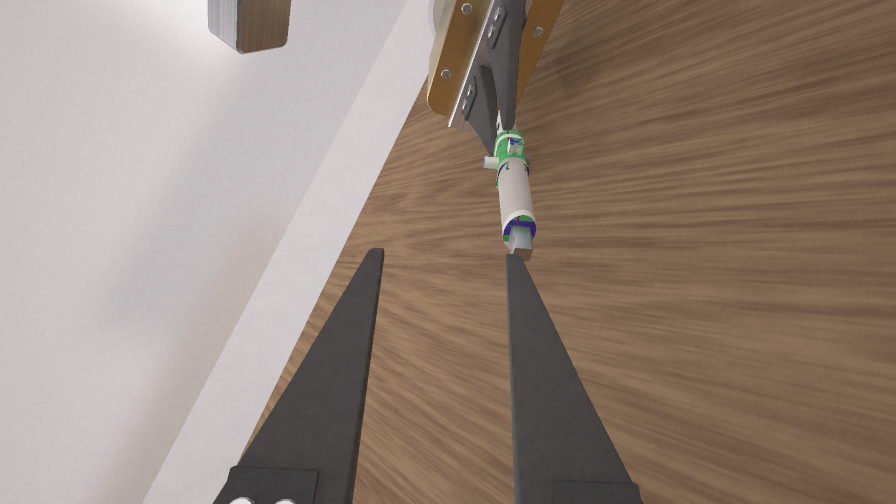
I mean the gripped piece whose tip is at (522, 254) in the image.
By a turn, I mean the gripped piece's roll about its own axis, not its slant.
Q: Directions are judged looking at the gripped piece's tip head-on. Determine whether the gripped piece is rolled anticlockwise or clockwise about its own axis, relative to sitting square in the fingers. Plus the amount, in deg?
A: 12 degrees anticlockwise
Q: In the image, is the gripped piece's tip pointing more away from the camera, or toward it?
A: toward
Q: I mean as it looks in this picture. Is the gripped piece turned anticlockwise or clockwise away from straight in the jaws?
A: anticlockwise
